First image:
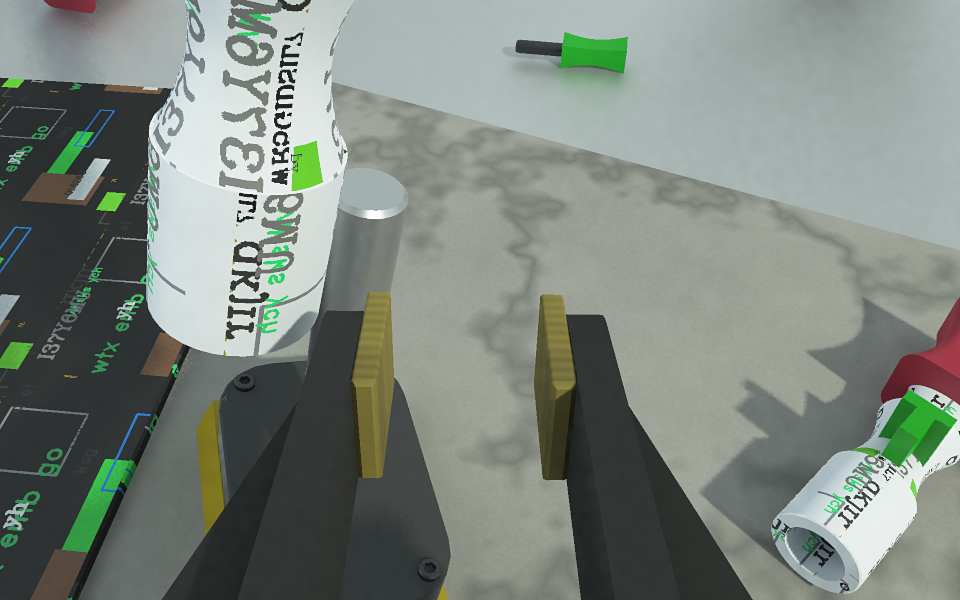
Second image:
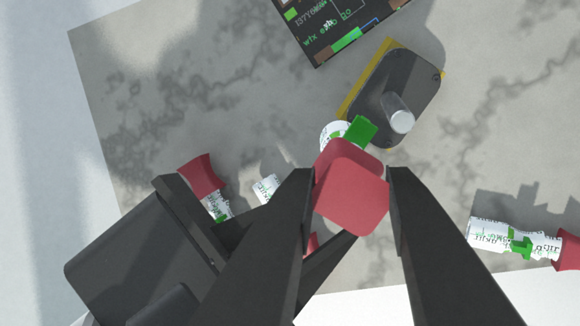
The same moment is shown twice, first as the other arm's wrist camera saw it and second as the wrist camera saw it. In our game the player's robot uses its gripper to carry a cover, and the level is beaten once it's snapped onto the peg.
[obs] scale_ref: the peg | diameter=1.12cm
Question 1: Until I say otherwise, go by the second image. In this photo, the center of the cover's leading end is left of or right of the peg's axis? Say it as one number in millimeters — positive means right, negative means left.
-28
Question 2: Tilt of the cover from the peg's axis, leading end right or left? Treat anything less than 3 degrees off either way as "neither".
Left
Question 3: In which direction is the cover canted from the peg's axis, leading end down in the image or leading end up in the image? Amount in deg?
0 degrees
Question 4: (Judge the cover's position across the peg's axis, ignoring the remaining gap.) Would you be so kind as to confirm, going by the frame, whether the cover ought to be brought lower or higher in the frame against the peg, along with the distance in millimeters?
Higher, 8 mm
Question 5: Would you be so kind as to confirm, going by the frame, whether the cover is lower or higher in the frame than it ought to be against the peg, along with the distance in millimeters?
Lower, 8 mm
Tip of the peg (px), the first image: [369, 188]
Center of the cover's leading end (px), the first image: [235, 299]
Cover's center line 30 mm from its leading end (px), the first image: [262, 41]
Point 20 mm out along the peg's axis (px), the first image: [390, 54]
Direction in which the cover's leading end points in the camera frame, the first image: [-0.26, 0.74, 0.62]
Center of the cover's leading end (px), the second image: [339, 139]
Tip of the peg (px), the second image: [402, 122]
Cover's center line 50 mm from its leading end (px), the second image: [346, 172]
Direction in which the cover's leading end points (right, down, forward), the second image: [0.06, -0.28, 0.96]
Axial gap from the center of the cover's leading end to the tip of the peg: 2 mm
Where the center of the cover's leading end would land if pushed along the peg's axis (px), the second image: [339, 138]
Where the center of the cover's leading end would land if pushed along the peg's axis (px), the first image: [235, 310]
